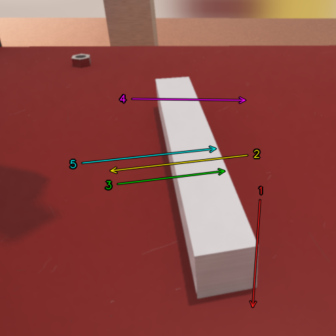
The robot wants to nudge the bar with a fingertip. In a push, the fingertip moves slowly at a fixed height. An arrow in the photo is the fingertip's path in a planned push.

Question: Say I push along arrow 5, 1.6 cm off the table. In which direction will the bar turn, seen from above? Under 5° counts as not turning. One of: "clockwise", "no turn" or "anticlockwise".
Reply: anticlockwise
